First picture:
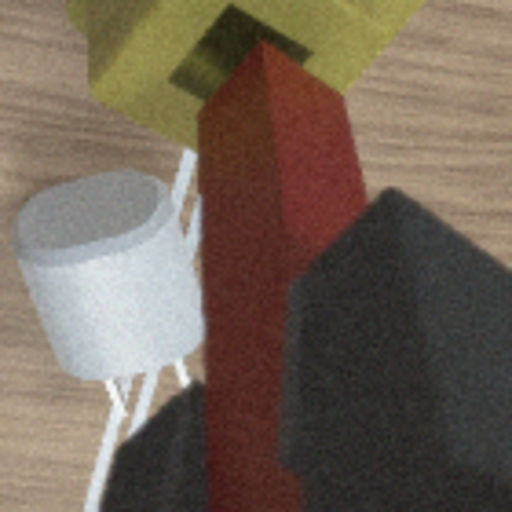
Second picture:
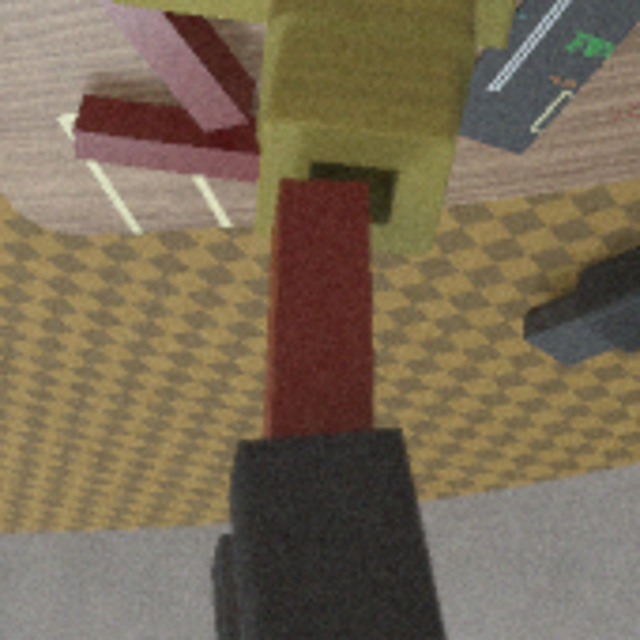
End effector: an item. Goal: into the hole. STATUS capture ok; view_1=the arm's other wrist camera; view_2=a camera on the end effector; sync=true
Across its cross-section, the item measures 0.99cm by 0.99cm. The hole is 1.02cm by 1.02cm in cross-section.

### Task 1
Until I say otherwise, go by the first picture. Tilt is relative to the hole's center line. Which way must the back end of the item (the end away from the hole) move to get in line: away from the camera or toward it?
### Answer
Away from the camera

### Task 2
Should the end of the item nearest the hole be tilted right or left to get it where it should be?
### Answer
left

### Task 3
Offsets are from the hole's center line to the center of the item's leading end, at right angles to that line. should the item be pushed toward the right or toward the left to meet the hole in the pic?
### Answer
toward the left

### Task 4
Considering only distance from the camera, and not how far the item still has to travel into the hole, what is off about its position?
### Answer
It is too far from the camera

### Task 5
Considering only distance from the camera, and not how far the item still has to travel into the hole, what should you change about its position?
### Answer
Move it closer to the camera

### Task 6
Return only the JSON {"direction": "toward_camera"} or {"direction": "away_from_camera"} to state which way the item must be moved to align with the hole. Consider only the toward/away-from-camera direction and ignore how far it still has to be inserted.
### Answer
{"direction": "toward_camera"}
